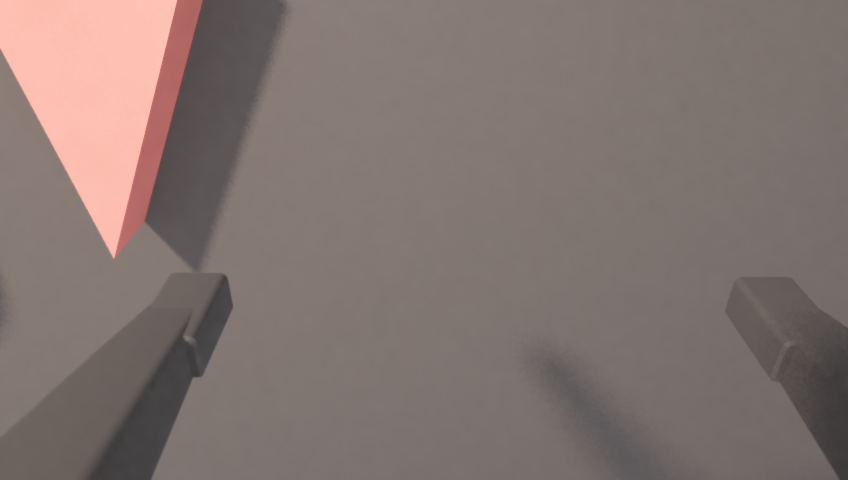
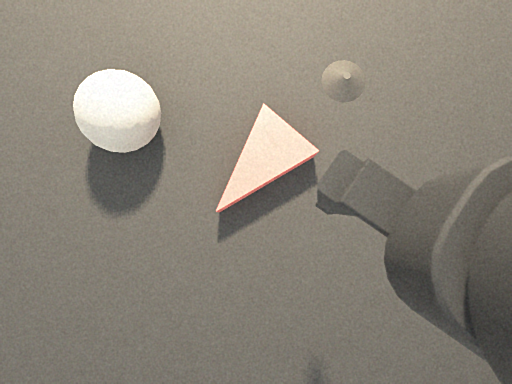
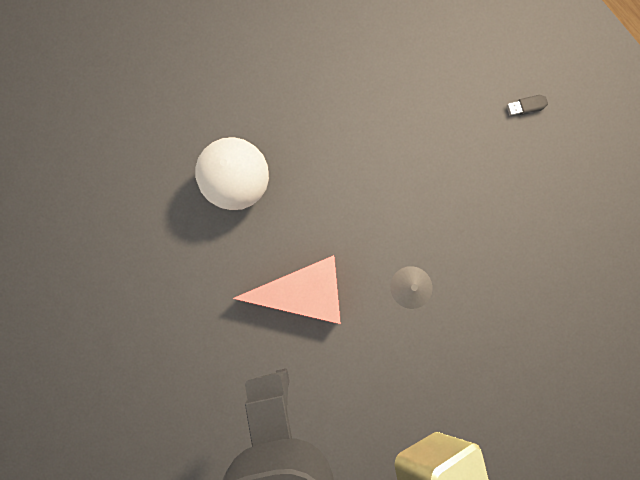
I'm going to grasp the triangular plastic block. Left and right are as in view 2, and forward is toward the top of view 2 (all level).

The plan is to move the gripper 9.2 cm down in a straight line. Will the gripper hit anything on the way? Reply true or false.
false
